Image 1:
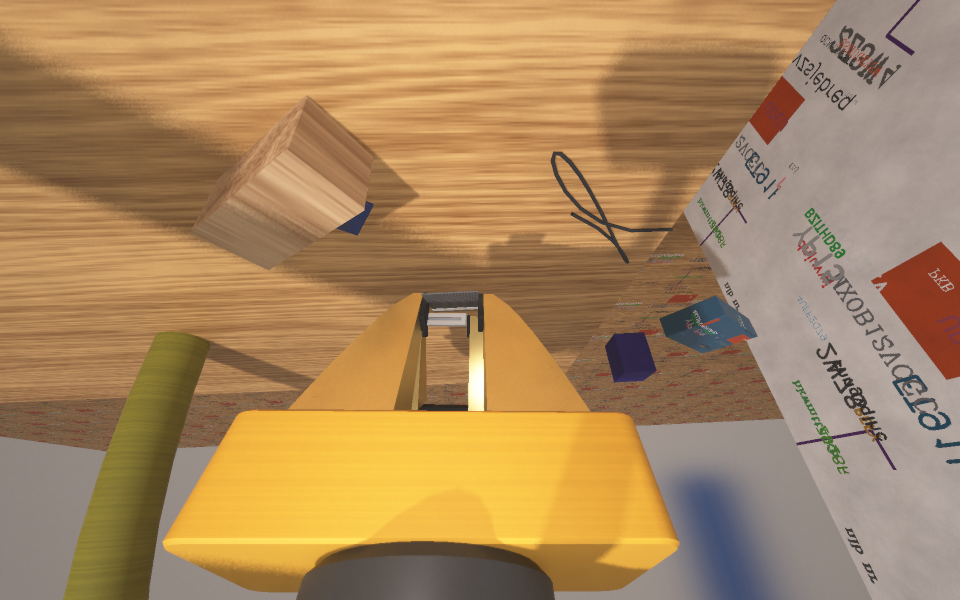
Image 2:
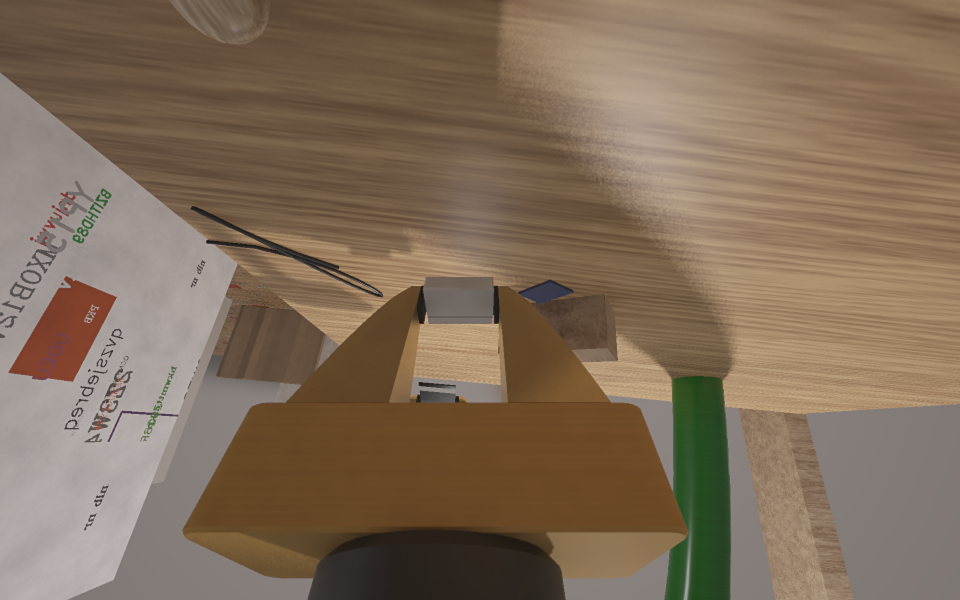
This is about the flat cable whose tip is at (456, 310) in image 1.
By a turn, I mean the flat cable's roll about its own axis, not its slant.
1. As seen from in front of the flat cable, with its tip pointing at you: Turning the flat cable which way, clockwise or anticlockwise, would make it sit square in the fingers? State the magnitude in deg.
Anticlockwise, 3°
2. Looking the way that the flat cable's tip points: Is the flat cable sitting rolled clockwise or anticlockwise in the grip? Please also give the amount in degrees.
Anticlockwise, 3°
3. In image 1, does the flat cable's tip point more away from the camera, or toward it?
Away
